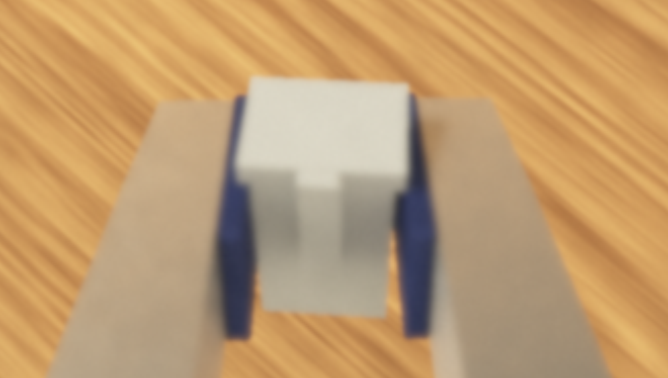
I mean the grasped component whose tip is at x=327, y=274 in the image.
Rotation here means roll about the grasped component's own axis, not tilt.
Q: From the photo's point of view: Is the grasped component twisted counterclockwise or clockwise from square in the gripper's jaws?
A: clockwise
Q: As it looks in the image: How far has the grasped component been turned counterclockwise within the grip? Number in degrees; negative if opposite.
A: -5
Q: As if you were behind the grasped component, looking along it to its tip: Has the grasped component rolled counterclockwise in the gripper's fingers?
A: no
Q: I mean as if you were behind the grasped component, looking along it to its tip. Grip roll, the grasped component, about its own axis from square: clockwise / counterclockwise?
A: clockwise
